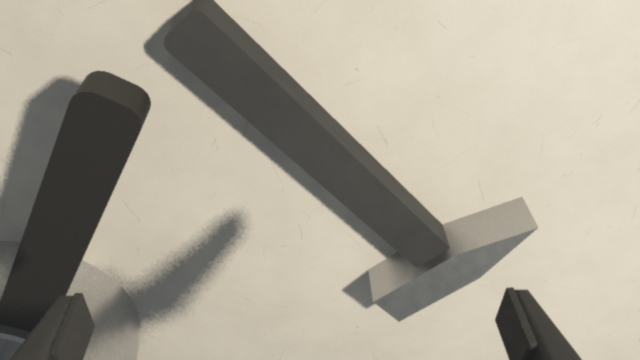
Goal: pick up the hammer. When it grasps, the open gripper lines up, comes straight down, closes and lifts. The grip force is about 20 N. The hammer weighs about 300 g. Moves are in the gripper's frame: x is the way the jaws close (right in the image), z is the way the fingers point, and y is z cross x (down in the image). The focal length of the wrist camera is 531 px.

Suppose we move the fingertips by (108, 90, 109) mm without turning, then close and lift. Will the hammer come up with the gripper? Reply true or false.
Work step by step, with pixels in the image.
Open fingertips: (413, 247) and (601, 245)
Their height above the table: 5 mm
Way in: a finger hits the hammer at (414, 279).
Answer: false

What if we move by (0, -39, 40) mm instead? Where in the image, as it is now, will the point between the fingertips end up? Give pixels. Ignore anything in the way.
(297, 81)

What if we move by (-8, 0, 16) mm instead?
(266, 258)

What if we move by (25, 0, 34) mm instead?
(381, 212)
